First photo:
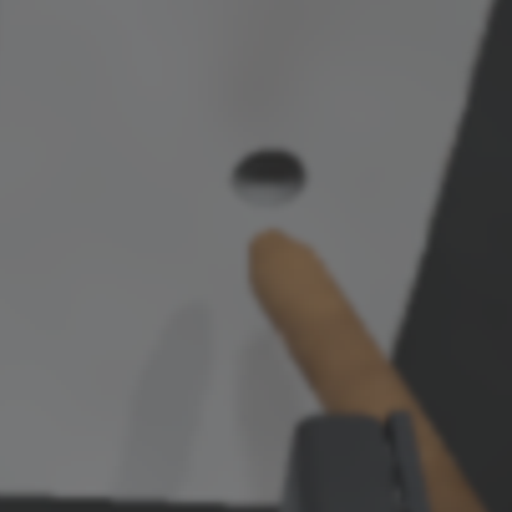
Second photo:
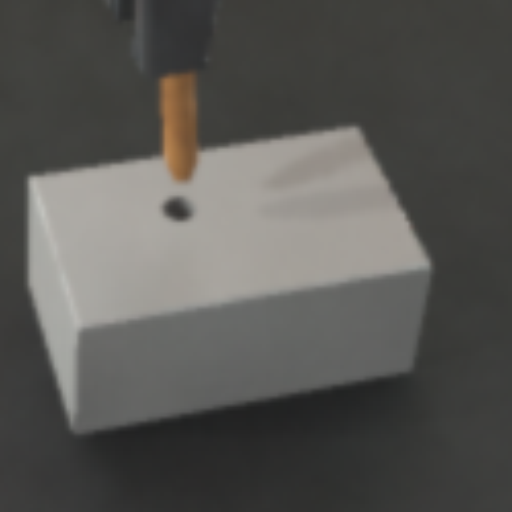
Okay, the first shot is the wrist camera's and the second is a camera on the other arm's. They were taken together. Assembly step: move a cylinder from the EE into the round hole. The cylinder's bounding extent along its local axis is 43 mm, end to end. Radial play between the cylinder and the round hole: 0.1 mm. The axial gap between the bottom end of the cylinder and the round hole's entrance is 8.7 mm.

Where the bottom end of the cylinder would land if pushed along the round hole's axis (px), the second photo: (179, 213)
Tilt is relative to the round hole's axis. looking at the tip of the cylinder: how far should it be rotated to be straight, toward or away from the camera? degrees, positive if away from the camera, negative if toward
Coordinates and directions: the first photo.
+5°
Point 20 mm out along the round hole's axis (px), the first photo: (296, 346)
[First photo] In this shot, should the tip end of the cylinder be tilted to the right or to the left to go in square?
It should be tilted to the right.
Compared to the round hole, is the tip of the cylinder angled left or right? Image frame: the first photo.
Left.
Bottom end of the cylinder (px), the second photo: (182, 179)
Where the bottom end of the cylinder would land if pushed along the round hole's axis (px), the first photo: (255, 175)
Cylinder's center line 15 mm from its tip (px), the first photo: (348, 373)
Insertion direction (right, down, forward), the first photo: [0.00, -0.76, 0.65]
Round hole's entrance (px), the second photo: (179, 208)
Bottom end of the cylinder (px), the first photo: (266, 244)
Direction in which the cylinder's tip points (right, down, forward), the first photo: [-0.32, -0.73, 0.60]
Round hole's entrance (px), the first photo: (268, 178)
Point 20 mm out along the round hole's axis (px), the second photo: (185, 128)
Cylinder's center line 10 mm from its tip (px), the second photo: (180, 129)
